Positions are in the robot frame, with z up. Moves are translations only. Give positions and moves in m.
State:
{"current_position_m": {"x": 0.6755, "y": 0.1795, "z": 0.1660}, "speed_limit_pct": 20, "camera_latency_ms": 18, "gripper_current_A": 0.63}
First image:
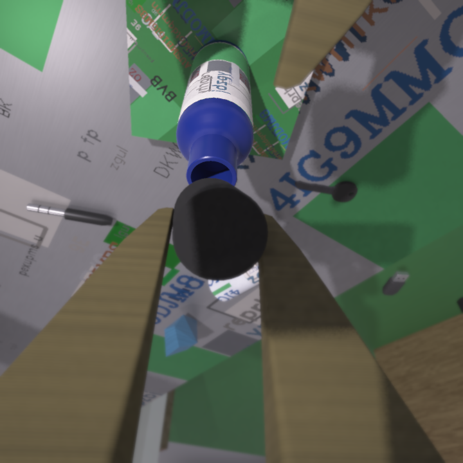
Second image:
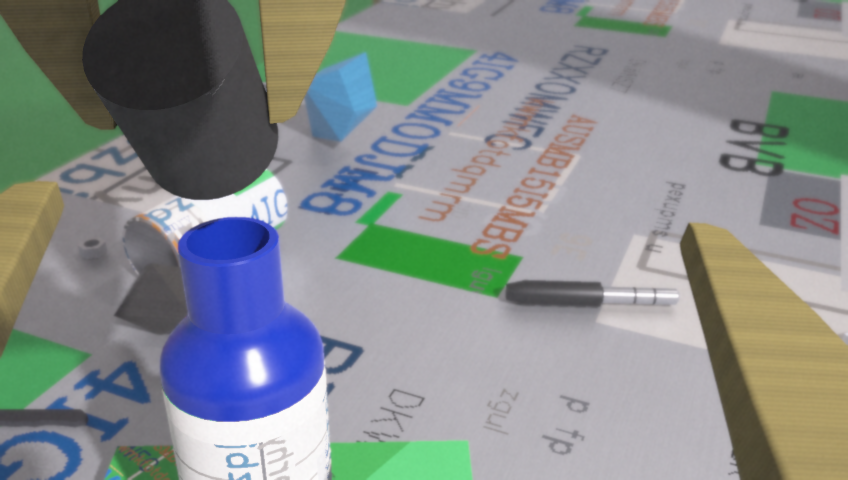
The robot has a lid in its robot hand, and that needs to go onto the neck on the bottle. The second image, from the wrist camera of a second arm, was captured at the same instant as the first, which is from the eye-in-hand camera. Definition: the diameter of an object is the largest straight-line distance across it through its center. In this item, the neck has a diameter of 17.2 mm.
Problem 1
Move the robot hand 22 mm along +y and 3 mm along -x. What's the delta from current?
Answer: {"x": -0.0030, "y": 0.0220, "z": 0.0000}
